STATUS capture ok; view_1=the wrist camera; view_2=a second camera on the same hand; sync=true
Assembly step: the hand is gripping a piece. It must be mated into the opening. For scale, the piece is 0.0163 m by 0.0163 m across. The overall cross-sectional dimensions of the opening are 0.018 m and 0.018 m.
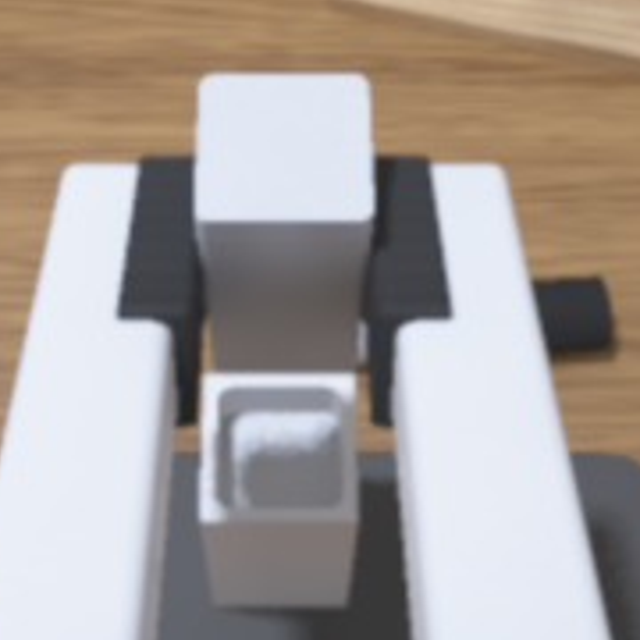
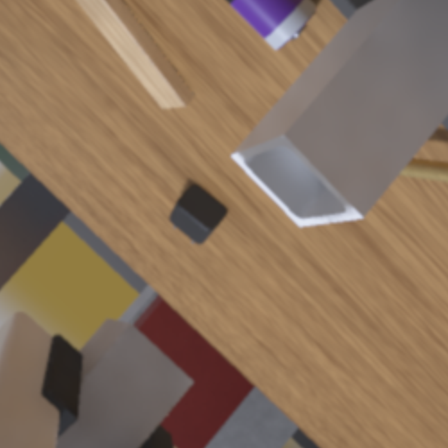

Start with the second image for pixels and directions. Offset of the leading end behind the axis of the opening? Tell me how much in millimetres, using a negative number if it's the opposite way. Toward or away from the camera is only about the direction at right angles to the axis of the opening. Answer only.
-0.2
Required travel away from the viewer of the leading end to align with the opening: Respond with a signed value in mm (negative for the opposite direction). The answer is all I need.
+0.2
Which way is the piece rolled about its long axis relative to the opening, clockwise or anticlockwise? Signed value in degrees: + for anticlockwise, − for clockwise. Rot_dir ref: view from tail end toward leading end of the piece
0
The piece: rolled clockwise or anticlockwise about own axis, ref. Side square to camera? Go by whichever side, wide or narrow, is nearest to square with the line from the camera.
clockwise
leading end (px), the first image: [284, 309]
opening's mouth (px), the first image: [279, 445]
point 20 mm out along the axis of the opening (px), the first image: [278, 389]
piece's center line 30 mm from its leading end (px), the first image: [284, 170]
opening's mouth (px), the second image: [292, 184]
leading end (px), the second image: [148, 349]
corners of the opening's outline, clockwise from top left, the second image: [240, 160], [285, 143], [350, 212], [298, 220]
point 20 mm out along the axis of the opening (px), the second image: [228, 260]
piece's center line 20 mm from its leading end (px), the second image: [78, 431]
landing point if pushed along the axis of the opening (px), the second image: [289, 182]
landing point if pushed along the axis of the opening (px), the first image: [284, 445]
